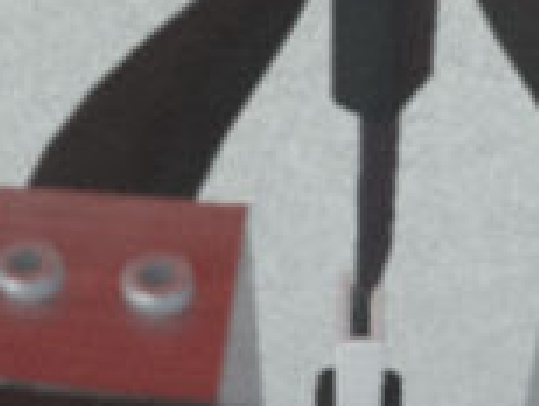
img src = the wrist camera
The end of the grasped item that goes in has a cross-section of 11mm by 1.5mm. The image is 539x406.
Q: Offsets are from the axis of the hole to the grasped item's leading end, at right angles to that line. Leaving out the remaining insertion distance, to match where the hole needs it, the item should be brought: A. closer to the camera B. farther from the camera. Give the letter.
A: B

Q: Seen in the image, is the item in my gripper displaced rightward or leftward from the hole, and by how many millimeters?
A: Rightward, 2 mm

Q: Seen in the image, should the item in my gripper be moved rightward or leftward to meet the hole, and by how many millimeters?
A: Leftward, 2 mm

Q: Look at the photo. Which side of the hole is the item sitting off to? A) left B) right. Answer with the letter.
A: B

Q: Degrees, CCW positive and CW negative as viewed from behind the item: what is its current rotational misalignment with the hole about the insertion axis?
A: -31°

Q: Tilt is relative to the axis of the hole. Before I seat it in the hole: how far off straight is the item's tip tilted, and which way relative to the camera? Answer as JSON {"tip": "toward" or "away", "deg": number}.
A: {"tip": "away", "deg": 2}
